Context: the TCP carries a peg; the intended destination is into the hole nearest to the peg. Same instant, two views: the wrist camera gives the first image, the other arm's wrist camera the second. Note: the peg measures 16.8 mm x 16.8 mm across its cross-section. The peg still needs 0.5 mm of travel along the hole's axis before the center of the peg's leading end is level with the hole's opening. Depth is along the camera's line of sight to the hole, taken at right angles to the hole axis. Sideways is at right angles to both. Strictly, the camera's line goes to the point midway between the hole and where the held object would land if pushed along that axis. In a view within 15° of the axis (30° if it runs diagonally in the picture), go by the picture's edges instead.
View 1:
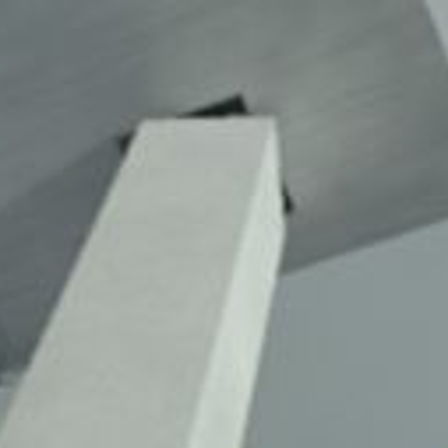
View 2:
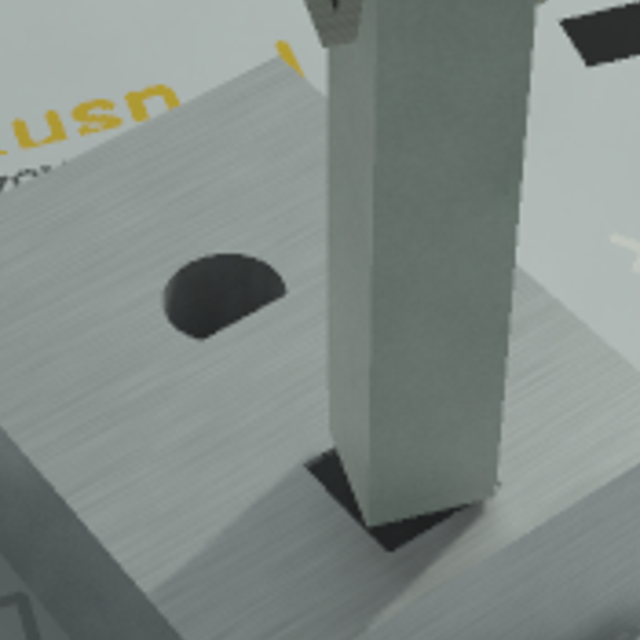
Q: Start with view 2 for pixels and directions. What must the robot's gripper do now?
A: Turn the peg 20° anticlockwise, as seen from its tail end. Move the peg 1.1 mm to the left and 0.8 mm toward the viewer. Then push it straight in.
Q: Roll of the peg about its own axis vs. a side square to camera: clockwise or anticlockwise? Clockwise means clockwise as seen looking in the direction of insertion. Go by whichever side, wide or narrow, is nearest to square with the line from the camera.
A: anticlockwise
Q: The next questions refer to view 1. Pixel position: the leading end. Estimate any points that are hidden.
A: (215, 174)
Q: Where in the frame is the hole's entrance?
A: (207, 176)
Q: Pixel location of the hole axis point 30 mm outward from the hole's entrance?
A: (162, 282)
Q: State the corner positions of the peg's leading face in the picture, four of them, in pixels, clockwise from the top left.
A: (152, 124), (268, 121), (277, 223), (165, 226)
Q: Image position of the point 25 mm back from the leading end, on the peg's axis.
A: (186, 265)
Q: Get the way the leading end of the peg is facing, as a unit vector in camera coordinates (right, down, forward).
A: [0.02, -0.45, 0.89]
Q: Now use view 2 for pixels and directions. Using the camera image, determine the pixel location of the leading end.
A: (410, 467)
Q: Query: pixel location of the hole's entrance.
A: (402, 474)
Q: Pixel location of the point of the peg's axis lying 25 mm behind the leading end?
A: (416, 332)
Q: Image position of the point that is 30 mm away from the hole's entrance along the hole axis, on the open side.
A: (399, 309)
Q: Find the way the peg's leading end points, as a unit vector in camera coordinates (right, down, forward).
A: [0.00, 0.67, 0.75]
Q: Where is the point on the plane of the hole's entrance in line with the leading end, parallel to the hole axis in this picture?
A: (410, 469)
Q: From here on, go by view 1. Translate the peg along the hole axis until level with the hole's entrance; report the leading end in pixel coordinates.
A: (216, 173)
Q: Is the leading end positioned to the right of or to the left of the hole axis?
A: right
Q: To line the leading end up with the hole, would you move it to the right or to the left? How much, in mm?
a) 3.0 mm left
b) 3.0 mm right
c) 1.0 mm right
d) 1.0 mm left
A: d
